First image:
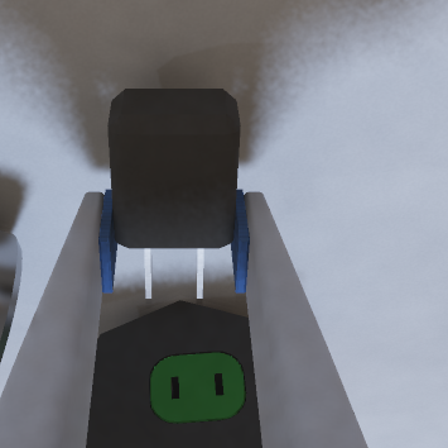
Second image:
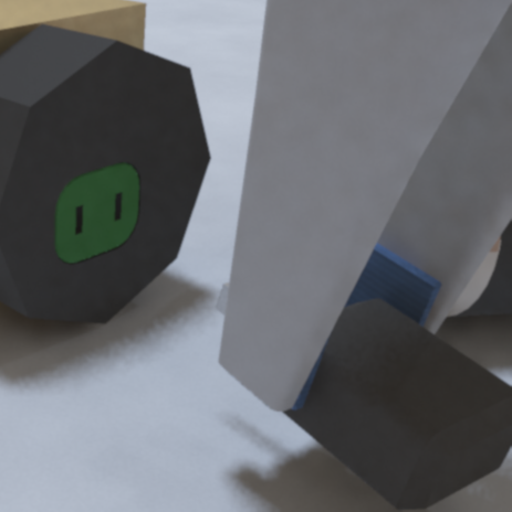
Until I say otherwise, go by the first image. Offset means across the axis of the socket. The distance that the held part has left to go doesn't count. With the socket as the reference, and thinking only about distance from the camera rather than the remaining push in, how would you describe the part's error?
Further from the camera than the target
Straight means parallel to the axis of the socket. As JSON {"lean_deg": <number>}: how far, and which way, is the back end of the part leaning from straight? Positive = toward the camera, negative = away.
{"lean_deg": -11}
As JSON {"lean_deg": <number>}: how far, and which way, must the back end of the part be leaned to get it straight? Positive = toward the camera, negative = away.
{"lean_deg": 11}
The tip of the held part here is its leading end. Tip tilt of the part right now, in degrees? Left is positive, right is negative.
+6°
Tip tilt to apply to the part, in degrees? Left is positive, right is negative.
-6°
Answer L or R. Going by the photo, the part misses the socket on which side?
L
